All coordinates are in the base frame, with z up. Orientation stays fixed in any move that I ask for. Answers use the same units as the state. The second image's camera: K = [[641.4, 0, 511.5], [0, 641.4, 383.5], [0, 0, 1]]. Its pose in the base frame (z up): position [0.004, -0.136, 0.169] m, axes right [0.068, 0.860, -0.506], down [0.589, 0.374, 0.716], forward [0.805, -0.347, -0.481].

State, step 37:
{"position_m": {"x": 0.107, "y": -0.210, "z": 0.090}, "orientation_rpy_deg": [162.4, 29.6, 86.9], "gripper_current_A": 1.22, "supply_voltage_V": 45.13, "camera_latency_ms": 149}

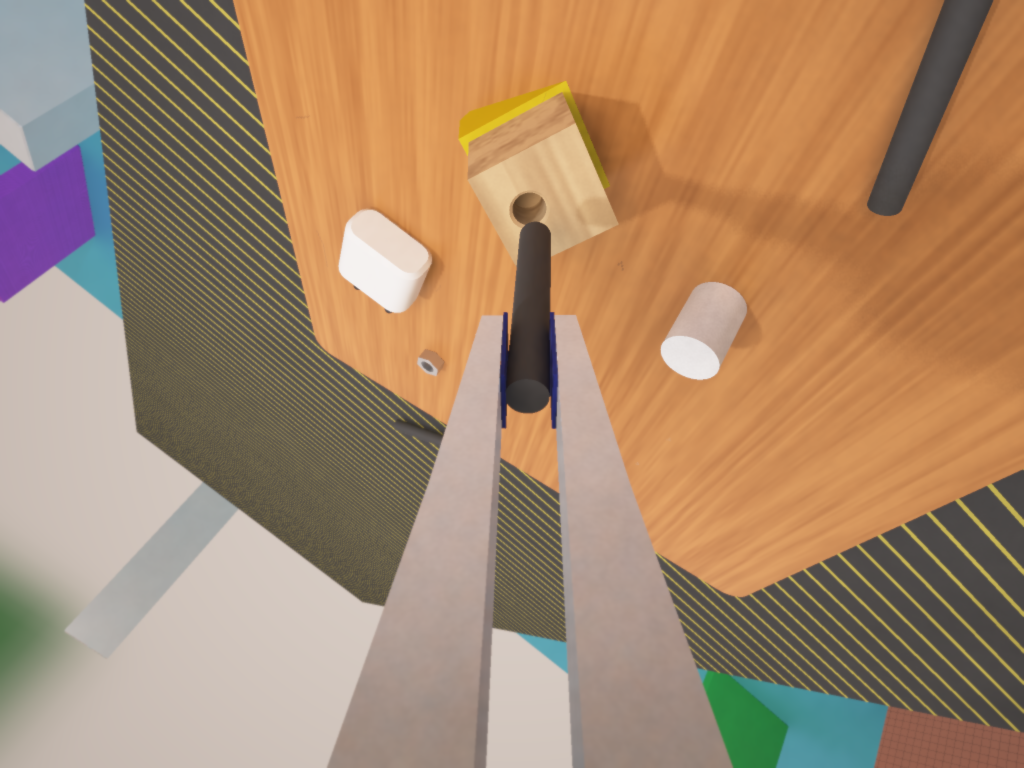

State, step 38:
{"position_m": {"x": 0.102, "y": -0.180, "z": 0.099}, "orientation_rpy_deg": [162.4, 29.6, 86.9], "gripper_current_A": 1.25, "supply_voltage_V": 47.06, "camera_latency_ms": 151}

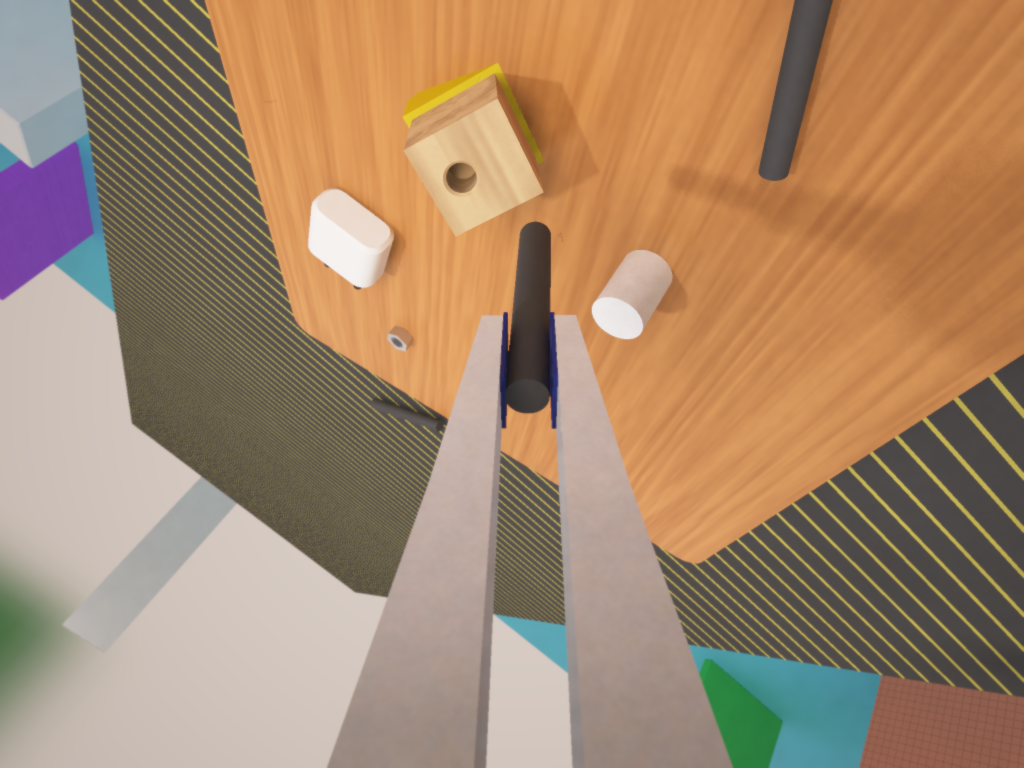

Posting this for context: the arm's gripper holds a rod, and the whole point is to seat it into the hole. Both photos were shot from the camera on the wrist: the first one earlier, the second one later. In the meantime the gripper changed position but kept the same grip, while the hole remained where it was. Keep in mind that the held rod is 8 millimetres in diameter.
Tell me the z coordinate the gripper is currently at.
0.099

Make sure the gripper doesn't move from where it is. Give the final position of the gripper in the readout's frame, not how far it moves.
{"x": 0.102, "y": -0.180, "z": 0.099}
